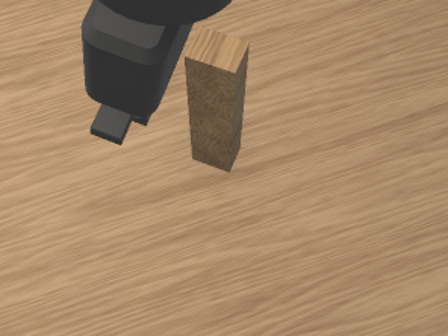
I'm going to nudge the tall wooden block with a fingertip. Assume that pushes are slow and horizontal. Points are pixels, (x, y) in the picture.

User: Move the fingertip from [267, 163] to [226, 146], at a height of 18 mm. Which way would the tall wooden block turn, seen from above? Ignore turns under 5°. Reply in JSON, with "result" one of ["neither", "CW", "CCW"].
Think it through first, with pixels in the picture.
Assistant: In the picture, it goes mostly left.
The center of mass is at [216, 109]. Projected to the push's height, it's at [216, 141].
The push's line passes through the center of mass.
Pushing left, through the center of mass, slides it with almost no turn.
Answer: {"result": "neither"}
